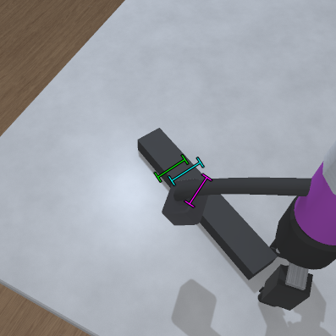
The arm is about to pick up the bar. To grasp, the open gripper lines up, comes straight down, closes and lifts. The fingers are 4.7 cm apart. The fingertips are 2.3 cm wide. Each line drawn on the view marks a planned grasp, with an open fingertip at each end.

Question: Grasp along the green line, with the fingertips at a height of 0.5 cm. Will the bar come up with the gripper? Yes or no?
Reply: Yes
